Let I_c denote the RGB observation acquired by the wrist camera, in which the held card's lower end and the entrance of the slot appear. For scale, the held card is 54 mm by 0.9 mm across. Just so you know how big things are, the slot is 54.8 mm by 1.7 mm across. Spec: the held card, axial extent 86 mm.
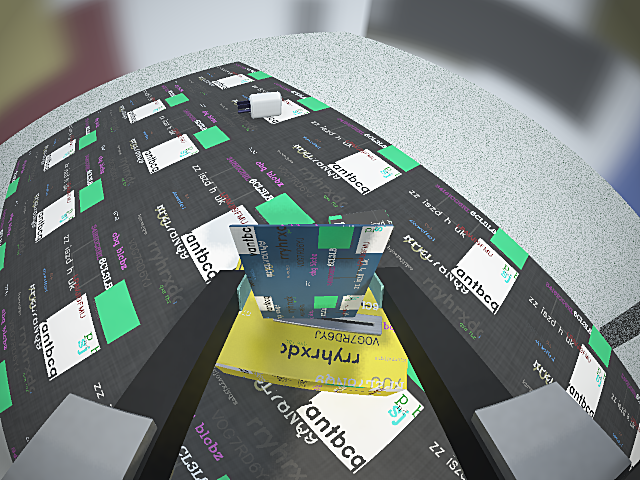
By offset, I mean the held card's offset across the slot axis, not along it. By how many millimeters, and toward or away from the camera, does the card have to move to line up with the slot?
2.6 mm away from the camera.
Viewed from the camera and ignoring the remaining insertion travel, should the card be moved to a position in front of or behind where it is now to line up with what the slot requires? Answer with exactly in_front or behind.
behind
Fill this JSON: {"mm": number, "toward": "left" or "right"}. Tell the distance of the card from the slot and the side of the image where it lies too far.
{"mm": 11.5, "toward": "left"}
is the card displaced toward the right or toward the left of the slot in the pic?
toward the left
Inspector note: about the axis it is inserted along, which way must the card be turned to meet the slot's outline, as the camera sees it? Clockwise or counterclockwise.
clockwise
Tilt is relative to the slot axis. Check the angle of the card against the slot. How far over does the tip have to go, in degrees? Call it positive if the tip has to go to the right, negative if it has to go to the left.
-2°
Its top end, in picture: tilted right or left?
left
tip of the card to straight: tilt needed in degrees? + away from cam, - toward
-2°
